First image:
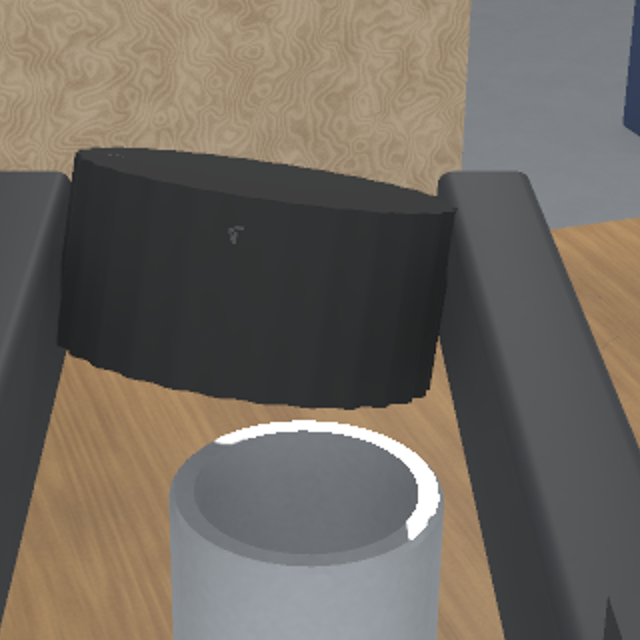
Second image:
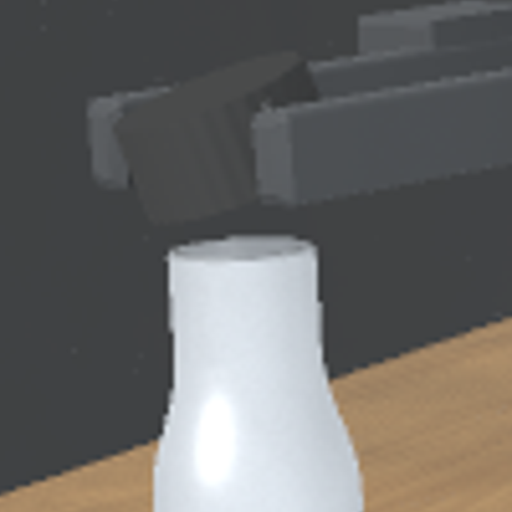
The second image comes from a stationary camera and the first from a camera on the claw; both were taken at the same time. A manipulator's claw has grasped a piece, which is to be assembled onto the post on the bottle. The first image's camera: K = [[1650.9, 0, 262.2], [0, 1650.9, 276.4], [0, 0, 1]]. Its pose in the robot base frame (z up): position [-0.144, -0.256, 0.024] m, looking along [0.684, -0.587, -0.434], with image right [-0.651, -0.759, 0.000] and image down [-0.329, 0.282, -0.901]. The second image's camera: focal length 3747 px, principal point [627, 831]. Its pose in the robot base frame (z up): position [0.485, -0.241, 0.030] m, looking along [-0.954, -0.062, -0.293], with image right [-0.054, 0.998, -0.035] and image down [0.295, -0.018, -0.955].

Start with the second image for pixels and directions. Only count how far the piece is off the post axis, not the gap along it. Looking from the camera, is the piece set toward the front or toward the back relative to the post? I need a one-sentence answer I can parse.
It is set toward the front.
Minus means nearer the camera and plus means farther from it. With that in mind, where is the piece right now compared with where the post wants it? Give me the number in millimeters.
-6 mm
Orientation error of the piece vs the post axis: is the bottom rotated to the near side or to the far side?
Far side
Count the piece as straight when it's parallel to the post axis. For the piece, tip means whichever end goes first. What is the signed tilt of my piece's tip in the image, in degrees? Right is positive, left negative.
18.0°
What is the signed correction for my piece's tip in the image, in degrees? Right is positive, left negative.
-18.0°
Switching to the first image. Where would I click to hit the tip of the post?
[306, 488]
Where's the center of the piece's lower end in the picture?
[241, 357]
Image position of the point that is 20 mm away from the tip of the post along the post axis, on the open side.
[309, 259]
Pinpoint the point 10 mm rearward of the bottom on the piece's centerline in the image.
[259, 231]
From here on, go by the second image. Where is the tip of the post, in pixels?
[241, 248]
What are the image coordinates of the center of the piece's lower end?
[244, 183]
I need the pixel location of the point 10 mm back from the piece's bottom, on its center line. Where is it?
[218, 118]
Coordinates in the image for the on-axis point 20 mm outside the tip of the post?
[232, 110]
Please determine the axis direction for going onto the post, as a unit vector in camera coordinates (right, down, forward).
[0.04, 0.96, 0.29]
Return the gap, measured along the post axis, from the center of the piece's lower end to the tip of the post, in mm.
10 mm
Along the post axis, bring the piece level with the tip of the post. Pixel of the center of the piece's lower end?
[249, 253]
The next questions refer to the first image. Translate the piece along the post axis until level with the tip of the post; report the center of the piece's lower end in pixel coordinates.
[242, 468]
